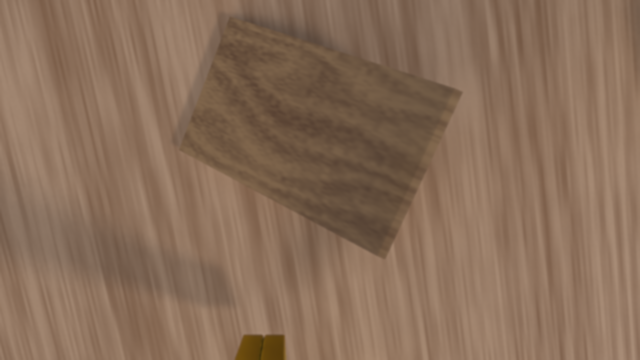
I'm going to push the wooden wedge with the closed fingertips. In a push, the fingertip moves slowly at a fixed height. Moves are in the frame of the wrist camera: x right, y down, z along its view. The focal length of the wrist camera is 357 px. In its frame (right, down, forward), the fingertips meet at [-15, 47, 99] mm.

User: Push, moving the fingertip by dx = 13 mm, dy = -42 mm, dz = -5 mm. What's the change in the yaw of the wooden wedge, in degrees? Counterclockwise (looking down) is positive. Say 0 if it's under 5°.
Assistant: 0
